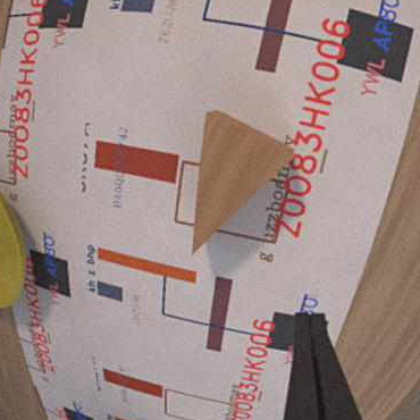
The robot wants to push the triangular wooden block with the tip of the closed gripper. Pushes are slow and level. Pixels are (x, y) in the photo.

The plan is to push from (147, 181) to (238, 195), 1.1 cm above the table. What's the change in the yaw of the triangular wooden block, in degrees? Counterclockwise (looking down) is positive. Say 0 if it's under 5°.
33

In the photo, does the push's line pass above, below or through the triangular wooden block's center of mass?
Below it

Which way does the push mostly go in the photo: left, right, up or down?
right
